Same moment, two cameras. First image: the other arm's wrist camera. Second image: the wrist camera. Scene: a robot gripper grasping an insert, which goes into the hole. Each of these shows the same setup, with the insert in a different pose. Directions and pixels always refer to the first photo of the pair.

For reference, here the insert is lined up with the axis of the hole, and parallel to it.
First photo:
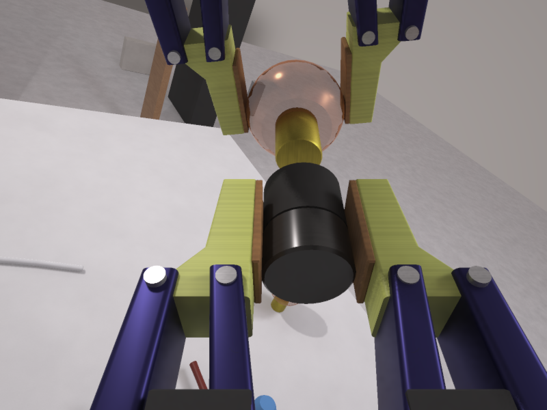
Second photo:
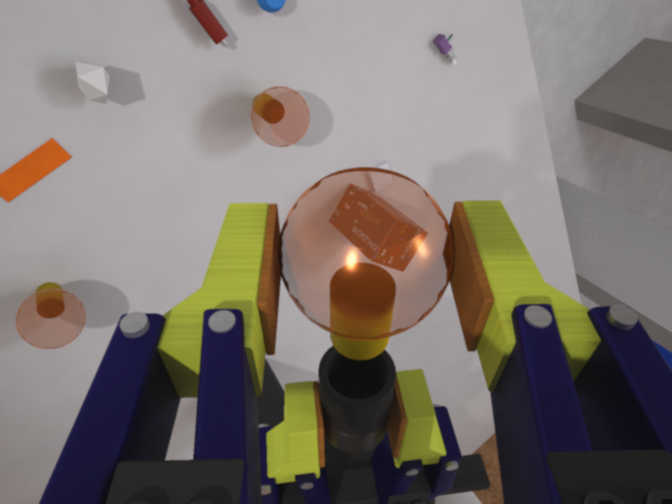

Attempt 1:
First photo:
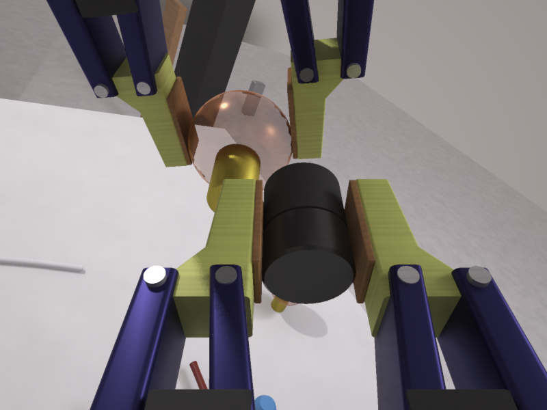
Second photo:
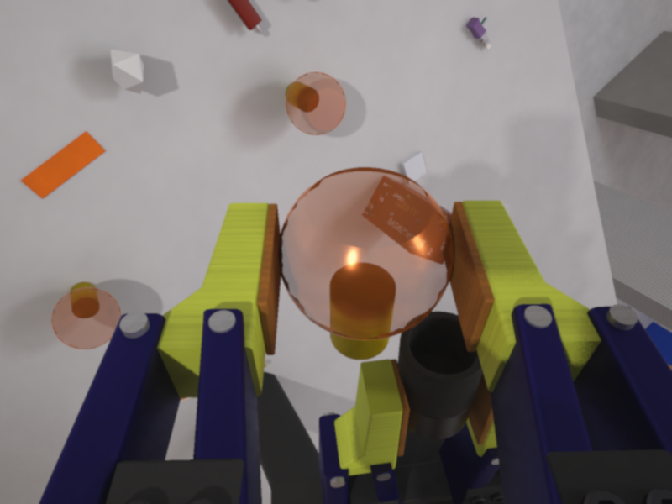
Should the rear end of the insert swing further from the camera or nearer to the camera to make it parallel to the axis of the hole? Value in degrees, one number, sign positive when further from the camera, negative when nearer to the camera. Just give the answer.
2
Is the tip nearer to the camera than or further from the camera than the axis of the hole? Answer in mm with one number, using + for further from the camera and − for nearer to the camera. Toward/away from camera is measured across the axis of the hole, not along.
6
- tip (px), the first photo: (231, 202)

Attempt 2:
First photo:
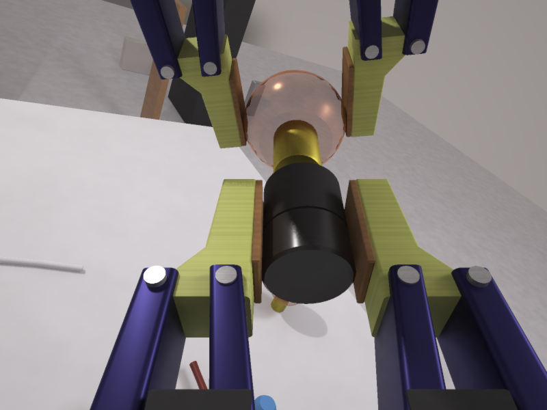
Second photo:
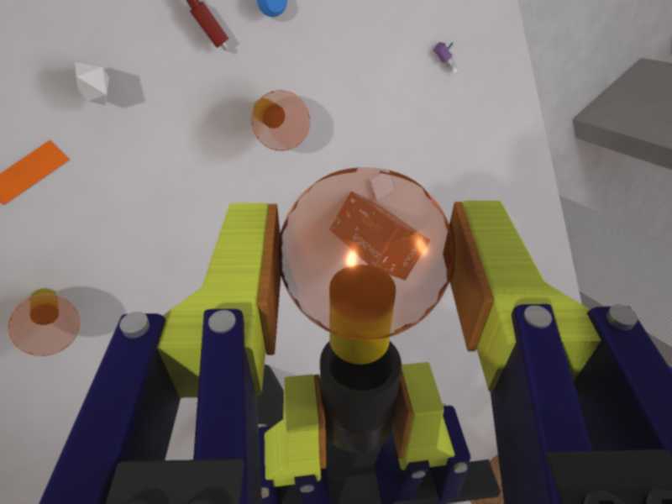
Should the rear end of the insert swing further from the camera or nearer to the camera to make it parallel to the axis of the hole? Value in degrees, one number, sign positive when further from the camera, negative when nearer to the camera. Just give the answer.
0
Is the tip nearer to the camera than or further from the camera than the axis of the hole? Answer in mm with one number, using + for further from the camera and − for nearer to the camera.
0
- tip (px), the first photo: (297, 174)

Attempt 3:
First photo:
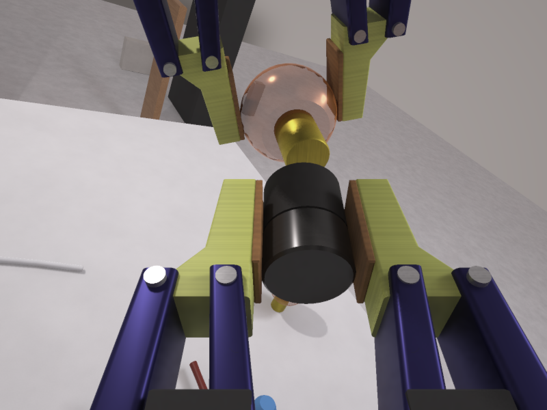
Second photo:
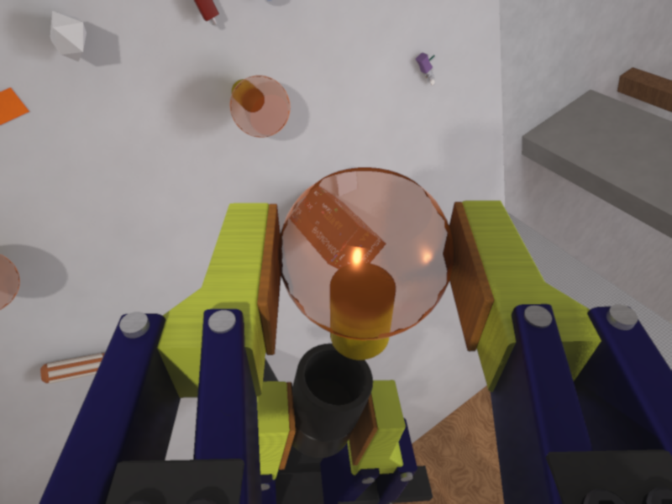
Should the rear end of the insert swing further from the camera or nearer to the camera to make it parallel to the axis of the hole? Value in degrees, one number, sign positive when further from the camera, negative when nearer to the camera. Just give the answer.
0
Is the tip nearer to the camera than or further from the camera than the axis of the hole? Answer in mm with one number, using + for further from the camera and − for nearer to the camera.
2
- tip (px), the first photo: (307, 158)

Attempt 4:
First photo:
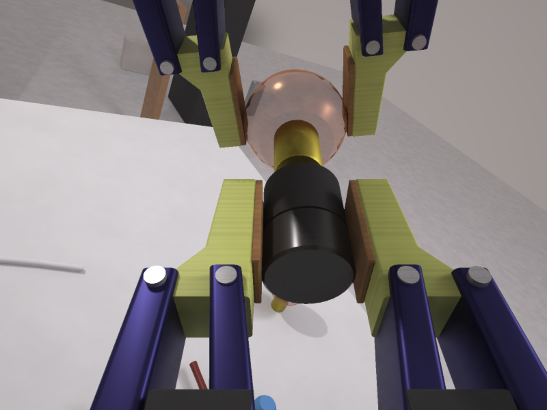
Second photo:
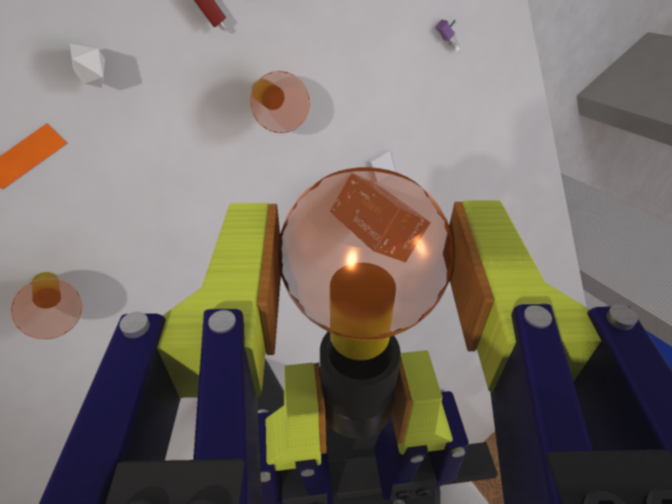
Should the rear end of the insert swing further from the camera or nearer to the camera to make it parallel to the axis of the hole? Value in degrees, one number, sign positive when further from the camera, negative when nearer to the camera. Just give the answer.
0
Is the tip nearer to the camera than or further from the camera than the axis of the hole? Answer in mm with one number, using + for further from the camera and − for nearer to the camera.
-1
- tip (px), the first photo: (298, 174)

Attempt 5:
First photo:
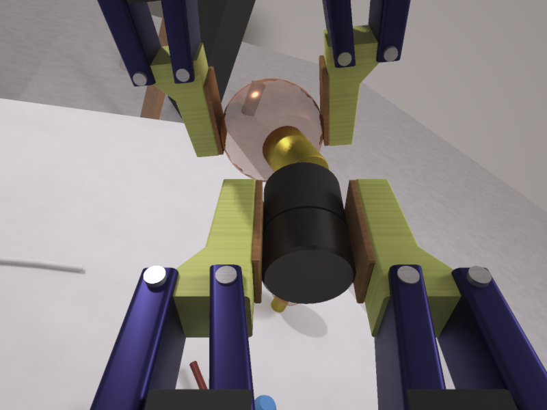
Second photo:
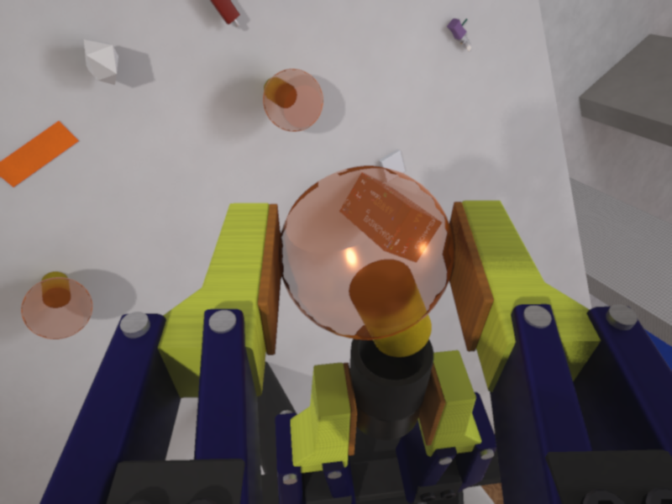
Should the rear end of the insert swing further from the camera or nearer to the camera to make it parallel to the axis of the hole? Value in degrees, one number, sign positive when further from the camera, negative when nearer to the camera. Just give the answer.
-1
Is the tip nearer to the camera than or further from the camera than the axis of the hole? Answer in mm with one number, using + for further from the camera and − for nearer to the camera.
1
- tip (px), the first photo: (307, 177)
